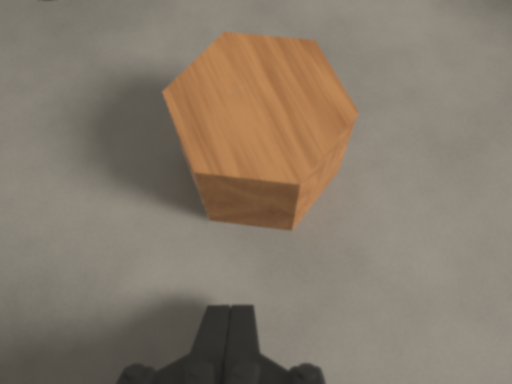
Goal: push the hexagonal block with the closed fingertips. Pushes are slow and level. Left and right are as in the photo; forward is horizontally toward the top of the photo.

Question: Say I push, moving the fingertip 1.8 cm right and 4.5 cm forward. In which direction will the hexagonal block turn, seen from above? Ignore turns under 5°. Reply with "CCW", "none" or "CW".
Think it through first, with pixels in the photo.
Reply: The push goes from (231, 328) to (284, 196).
In the photo, it goes mostly up.
The center of mass is at (259, 135). Projected to the push's height, it's at (259, 150).
The push's line passes right of the center of mass.
Pushing up, right of the center of mass, turns it counterclockwise.
Answer: CCW
